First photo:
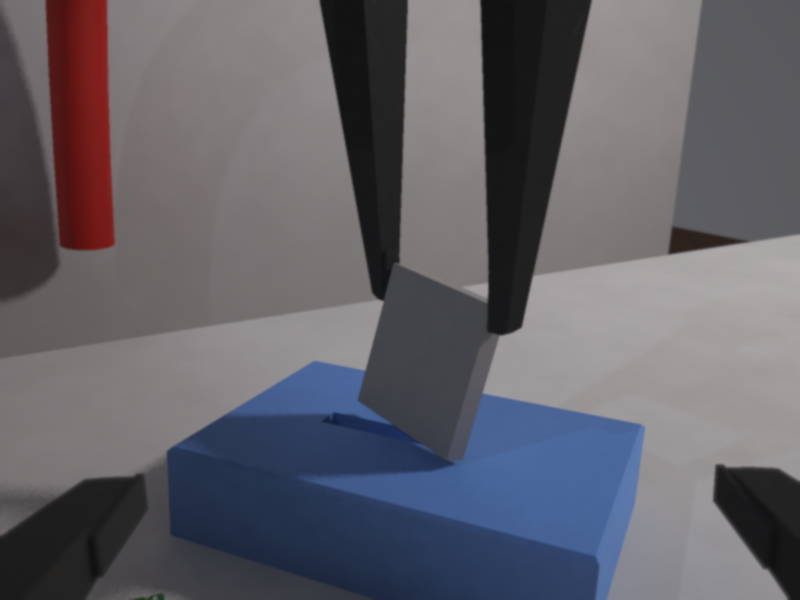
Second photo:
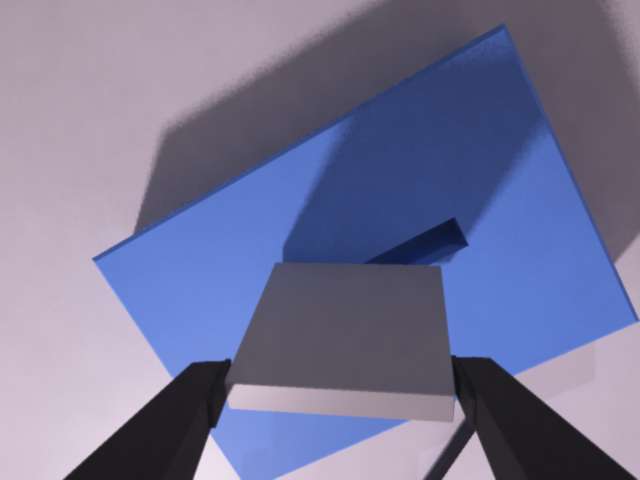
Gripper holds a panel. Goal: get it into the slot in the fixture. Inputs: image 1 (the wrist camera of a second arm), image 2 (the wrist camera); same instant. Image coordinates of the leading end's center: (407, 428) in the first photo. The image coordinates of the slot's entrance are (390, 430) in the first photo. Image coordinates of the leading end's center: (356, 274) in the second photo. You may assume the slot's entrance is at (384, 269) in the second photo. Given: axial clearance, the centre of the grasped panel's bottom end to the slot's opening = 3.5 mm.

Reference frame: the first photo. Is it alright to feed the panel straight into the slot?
Not yet. Tilt the panel's tail end 12.5° left and 5.2° towards the camera, pivoting on its leading end. Turn it 27.4° counterclockwise, as seen from its tail end. Move the panel 4.8 mm left and 5.5 mm away from the camera. Then slide it straight in.
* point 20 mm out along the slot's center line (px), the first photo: (393, 368)
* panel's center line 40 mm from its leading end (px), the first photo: (443, 298)
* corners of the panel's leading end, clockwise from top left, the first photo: (357, 400), (373, 400), (463, 459), (446, 461)
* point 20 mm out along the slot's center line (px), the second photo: (388, 297)
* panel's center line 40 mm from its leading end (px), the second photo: (339, 385)
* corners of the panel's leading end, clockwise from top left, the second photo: (275, 261), (440, 265), (439, 287), (278, 283)
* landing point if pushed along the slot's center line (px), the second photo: (356, 270)
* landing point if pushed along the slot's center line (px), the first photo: (406, 439)
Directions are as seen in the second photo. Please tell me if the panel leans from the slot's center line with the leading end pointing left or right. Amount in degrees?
right, 4.4°
